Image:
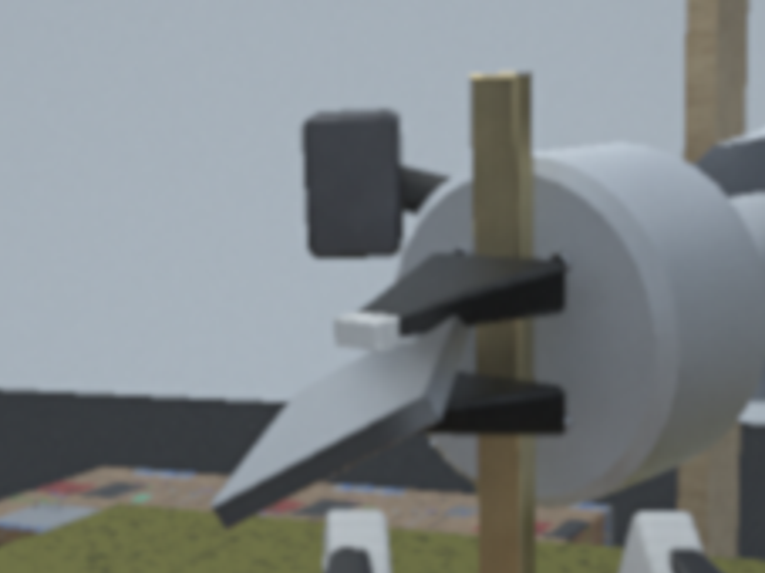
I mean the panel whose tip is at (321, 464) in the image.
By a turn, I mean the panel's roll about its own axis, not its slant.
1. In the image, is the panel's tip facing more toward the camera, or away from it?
Toward
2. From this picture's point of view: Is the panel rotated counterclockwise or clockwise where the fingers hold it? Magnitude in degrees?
Counterclockwise, 28 degrees
